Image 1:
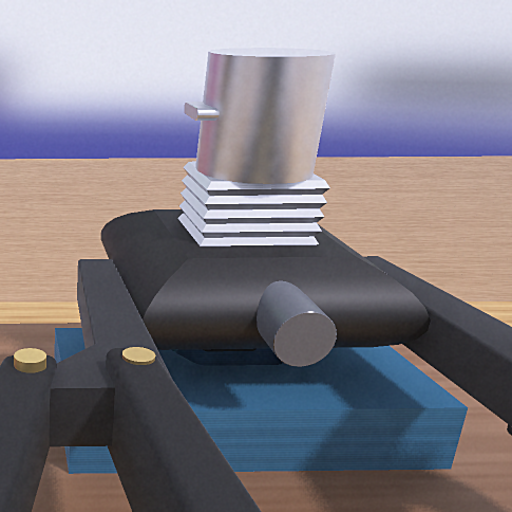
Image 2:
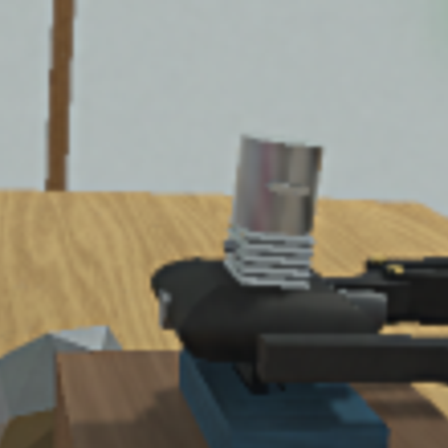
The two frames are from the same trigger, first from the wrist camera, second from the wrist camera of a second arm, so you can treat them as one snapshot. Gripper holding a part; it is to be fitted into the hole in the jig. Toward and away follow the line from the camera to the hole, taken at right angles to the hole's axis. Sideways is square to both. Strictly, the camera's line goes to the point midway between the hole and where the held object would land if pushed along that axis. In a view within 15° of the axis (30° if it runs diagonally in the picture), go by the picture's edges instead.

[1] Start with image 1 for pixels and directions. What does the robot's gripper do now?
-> Tilt the part's back end 3 deg further from the camera, pivoting on its tip. Move the part 1.6 mm to the right and 1.8 mm nearer to the camera. Then guide it straight in.
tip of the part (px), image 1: [227, 346]
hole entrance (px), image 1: [234, 354]
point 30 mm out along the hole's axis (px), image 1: [251, 218]
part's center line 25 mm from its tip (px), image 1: [243, 237]
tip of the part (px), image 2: [251, 376]
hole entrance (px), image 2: [259, 378]
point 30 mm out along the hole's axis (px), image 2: [267, 263]
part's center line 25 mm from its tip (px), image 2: [264, 280]
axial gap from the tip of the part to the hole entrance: 0.8 mm
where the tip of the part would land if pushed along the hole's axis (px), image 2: [251, 379]
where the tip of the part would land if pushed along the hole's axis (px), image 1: [226, 349]
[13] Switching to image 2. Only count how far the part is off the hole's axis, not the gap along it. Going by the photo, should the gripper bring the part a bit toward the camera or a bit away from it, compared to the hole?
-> A bit away from the camera, 1.3 mm.
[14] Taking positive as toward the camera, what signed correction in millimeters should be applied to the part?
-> -1.3 mm
